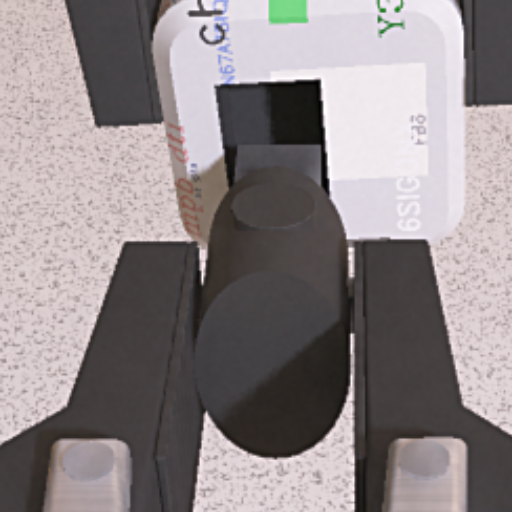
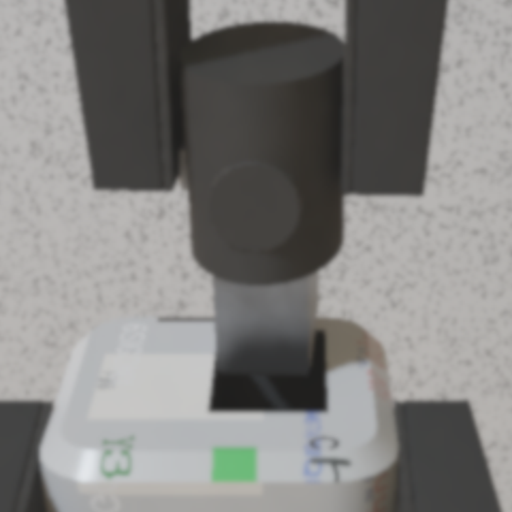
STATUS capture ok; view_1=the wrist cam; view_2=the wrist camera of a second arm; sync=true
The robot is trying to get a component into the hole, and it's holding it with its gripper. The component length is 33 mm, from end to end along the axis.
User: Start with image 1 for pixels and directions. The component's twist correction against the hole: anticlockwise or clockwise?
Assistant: The twist correction is anticlockwise.
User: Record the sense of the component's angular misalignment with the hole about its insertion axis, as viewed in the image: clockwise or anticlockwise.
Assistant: clockwise
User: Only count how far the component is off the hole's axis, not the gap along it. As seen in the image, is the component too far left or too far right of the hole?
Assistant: Too far right
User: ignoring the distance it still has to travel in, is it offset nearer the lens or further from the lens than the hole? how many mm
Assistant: further from the lens, 7 mm
